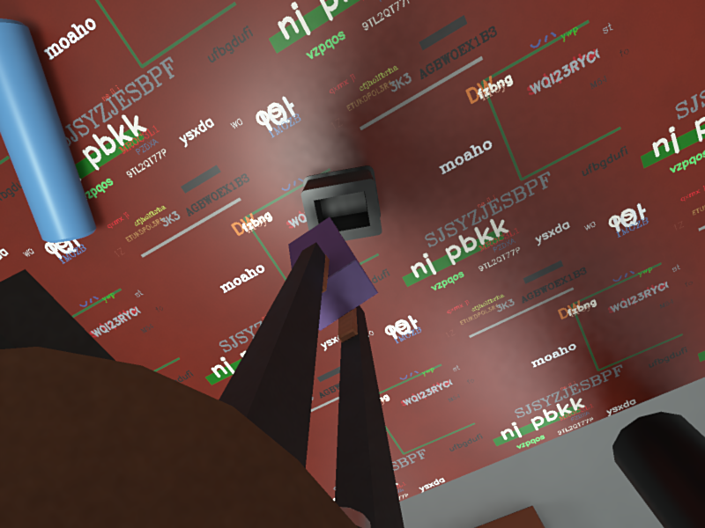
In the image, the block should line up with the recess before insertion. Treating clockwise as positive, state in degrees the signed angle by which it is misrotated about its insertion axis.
-22°
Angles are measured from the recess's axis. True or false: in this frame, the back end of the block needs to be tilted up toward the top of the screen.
False
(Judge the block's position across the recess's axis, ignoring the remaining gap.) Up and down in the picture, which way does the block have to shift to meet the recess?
Up
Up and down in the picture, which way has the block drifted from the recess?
Down
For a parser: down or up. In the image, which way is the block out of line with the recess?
down
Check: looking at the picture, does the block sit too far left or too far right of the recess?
Too far left
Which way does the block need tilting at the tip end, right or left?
Right
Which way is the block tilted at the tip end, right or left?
Left
